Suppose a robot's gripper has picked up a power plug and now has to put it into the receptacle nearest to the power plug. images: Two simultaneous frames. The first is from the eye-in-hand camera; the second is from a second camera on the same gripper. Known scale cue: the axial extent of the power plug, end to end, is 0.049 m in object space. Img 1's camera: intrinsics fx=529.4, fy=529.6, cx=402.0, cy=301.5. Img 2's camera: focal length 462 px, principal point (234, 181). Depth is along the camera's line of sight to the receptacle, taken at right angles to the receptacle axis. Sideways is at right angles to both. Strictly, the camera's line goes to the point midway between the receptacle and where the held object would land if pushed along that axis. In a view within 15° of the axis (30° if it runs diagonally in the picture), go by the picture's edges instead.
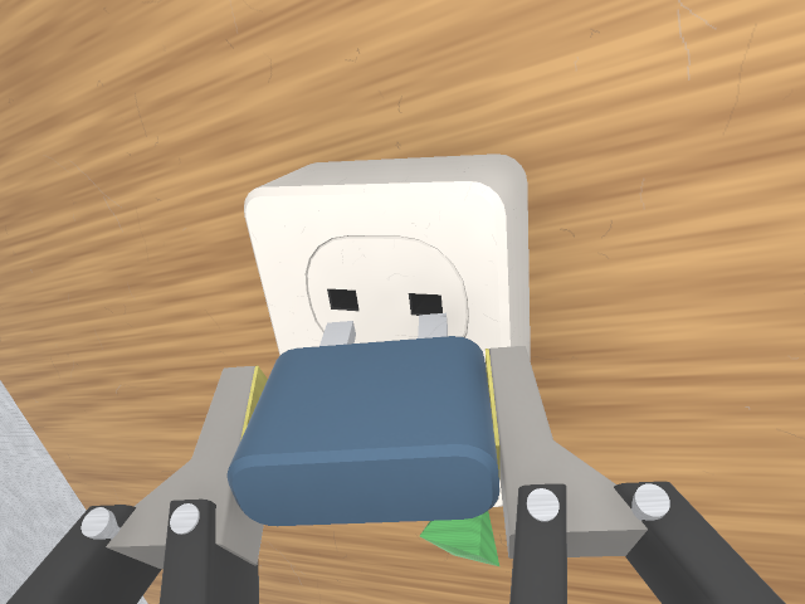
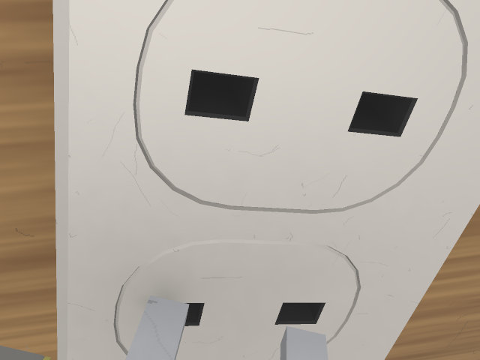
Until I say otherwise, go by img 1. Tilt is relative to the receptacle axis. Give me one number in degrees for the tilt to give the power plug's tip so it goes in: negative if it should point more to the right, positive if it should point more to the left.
-15.7°

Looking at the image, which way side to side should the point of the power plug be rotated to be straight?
Right

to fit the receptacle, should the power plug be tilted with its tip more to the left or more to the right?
right

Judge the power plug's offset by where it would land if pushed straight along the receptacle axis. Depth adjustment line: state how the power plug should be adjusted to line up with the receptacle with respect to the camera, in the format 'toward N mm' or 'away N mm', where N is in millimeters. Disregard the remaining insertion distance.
toward 1 mm

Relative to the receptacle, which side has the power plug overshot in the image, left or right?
Right

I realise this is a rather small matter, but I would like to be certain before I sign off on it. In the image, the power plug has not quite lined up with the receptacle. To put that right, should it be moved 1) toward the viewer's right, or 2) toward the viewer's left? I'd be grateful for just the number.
2

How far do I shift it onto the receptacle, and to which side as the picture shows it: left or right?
4 mm to the left
